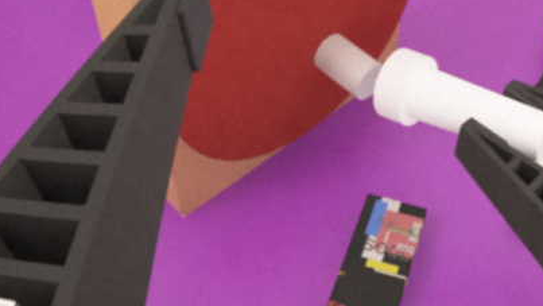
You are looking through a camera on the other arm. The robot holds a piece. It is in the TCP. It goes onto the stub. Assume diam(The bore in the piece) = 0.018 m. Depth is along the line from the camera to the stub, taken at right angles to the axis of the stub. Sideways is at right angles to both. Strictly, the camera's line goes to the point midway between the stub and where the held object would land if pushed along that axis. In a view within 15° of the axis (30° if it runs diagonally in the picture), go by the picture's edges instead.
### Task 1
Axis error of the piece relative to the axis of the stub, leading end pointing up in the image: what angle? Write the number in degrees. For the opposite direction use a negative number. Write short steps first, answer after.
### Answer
Leading end at (393, 82)
50 mm back along its center line: (509, 125)
If it were straight, that would be at (495, 155)
The difference has a component of 32.1 px up in the image
At about 2.79 px/mm, that's 32.1 / 2.79 = 11.5 mm
Its rear end leans asin(11.5 / 50) = 13° that way, so its leading end points down in the image
So: -13
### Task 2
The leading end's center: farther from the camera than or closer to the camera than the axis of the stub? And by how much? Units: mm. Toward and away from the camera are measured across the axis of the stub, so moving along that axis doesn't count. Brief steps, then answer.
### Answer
Leading end at (393, 82), stub at (370, 82)
Gap along the axis ≈ 11.8 mm
Pushed straight on, it lands at (372, 66)
Its miss has a component of 8.8 px closer to the camera
Scale that way ≈ 1.13 px/mm
Offset = 8.8 / 1.13 = 7.8 mm
So: 7.8 mm closer
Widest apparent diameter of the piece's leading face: 71 px
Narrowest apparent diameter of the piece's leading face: 33 px
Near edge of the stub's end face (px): (363, 77)
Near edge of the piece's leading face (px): (379, 71)
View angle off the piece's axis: 62°
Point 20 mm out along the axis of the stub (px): (407, 109)
